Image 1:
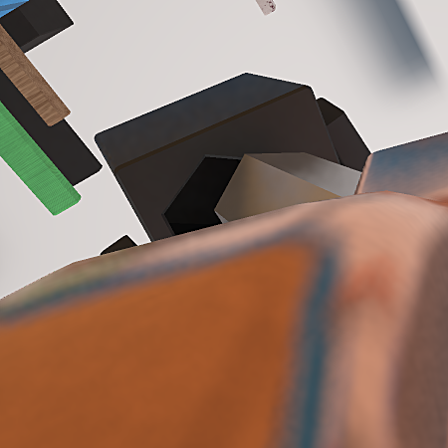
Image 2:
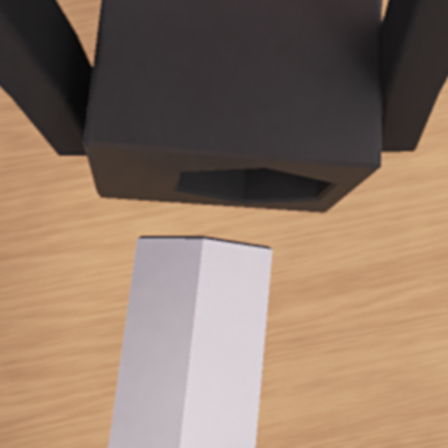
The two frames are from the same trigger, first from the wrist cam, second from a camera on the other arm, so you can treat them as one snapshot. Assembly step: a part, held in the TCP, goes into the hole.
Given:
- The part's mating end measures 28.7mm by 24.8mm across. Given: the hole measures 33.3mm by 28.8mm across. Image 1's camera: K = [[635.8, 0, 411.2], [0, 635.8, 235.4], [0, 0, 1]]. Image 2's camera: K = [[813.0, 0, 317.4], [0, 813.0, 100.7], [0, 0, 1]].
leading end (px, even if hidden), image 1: (274, 205)
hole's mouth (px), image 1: (235, 217)
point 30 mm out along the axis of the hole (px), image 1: (273, 252)
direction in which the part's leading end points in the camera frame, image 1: [-0.52, -0.24, 0.82]
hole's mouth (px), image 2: (253, 187)
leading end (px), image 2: (207, 245)
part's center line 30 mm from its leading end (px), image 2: (188, 411)
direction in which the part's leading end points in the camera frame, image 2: [0.07, -0.95, 0.30]
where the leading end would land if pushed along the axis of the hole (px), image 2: (211, 187)
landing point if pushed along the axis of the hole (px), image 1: (260, 194)
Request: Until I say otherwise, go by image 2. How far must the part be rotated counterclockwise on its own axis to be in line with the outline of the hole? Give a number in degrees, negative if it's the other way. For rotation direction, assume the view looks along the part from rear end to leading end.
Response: -6
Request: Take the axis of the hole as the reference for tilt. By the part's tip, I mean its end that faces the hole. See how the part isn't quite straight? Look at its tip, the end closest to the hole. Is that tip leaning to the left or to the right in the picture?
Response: Right
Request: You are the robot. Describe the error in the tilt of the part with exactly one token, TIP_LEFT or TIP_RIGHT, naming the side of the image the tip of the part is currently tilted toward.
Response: TIP_RIGHT
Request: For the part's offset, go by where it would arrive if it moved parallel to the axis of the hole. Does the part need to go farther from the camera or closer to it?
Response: Closer to the camera, by 2 mm.
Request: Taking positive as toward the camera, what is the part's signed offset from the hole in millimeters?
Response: -2 mm
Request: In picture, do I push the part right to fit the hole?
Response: Yes
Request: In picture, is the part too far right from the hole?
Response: No
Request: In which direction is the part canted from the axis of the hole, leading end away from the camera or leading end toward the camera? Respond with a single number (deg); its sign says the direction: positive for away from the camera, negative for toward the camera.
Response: -1
